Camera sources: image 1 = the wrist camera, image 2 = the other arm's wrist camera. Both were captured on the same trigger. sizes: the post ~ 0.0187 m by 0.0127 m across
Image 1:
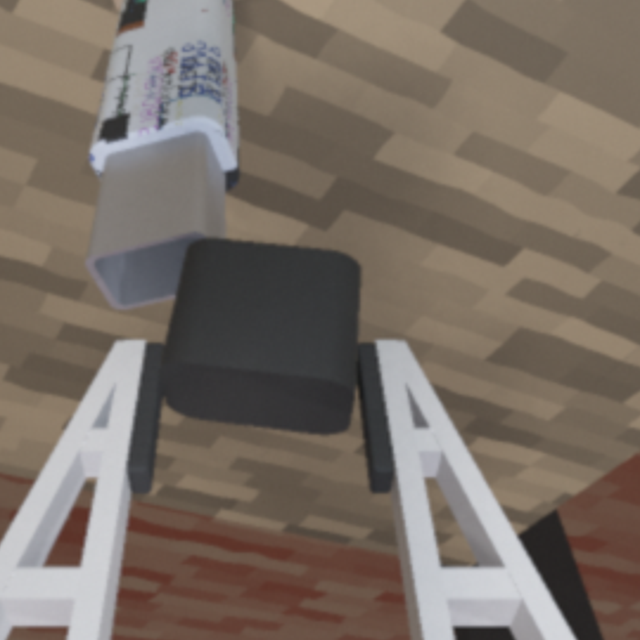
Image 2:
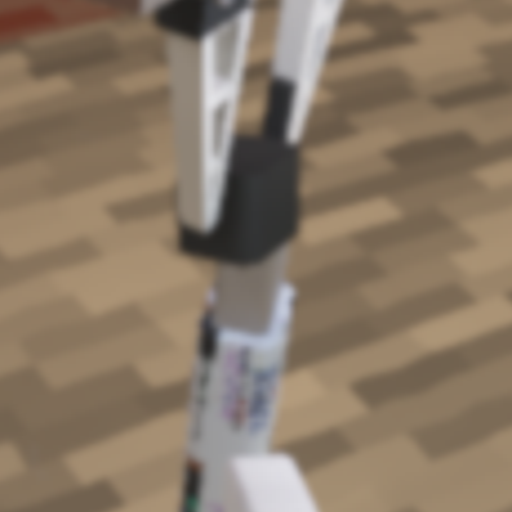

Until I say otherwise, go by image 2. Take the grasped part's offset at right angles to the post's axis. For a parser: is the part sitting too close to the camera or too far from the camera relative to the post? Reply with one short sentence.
It is too close to the camera.
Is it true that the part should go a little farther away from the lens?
Yes
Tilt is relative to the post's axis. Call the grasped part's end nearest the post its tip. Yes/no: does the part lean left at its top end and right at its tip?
yes
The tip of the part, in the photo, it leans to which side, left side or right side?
right
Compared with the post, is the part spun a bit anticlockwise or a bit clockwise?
clockwise
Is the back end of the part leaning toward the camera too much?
No
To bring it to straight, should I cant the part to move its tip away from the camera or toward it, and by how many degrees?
Tip away from the camera, 14°
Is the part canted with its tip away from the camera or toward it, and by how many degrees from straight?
Tip toward the camera, 14°
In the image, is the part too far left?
Yes
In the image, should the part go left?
No
